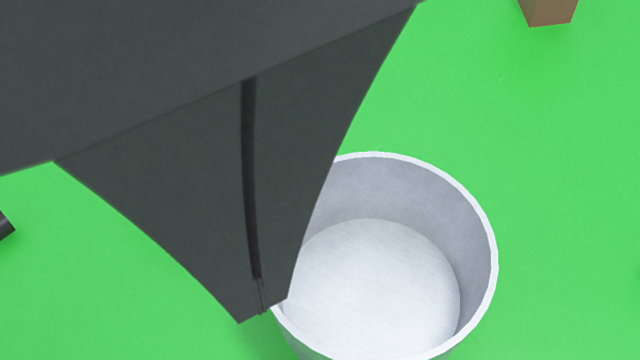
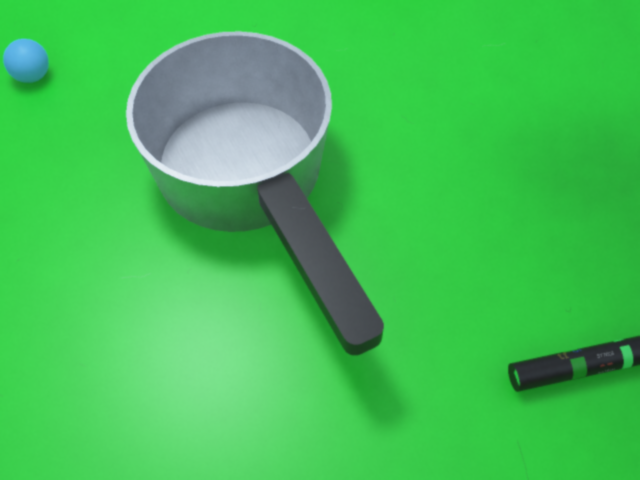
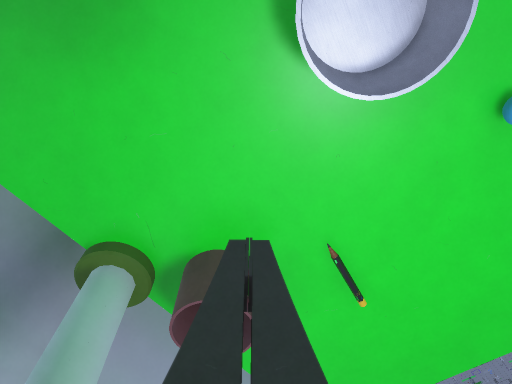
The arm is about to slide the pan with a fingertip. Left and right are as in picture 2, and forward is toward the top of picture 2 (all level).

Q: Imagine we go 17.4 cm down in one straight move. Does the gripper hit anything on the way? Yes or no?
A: No
